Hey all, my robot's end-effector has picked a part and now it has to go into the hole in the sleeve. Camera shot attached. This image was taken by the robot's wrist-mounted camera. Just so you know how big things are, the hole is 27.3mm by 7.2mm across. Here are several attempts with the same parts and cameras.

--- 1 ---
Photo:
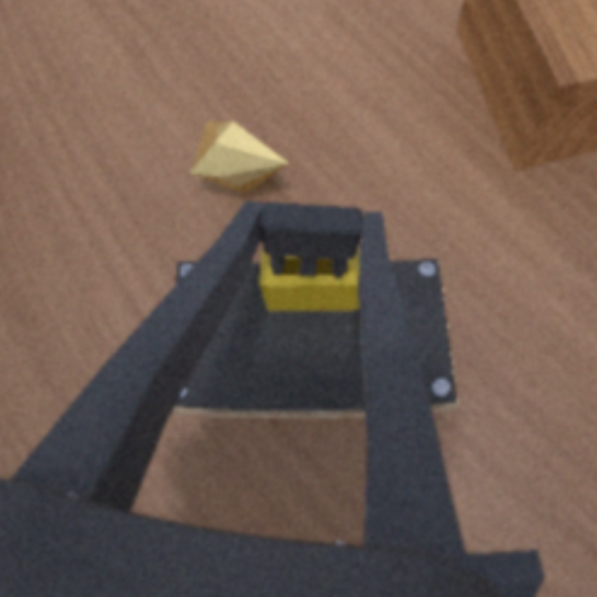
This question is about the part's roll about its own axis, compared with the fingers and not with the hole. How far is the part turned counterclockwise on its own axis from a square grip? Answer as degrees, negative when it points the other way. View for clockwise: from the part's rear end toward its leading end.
4.7
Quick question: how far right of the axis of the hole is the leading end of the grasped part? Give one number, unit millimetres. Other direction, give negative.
-1.0
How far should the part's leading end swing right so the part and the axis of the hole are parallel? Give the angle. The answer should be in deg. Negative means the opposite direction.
5.0
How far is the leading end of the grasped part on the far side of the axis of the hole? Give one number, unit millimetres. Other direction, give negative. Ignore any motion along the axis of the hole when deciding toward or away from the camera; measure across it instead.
-1.8
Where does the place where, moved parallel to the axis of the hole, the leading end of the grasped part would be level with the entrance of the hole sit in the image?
(308, 271)

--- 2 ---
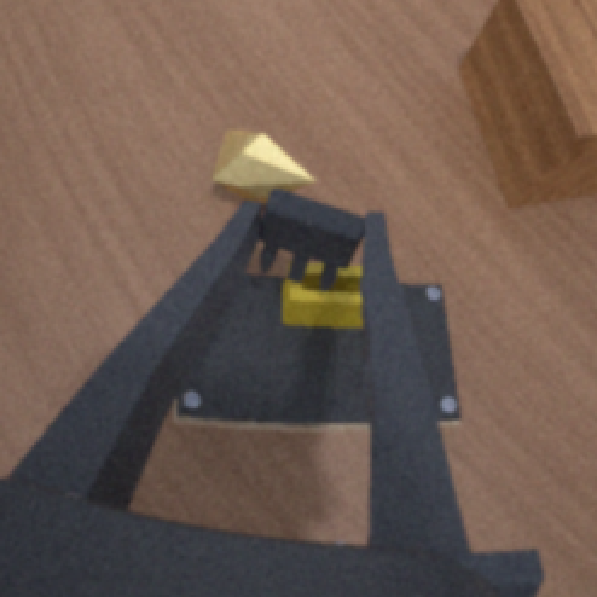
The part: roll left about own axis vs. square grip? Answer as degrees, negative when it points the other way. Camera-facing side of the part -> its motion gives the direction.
6.7
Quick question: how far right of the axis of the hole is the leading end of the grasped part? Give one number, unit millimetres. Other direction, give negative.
-15.3
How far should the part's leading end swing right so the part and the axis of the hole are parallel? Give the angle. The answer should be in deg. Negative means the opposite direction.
0.8
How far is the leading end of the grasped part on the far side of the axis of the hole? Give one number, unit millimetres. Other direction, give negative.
-6.9
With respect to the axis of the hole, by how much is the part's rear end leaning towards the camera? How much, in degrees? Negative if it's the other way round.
-5.2
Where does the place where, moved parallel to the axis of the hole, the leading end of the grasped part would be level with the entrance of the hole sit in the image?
(292, 283)
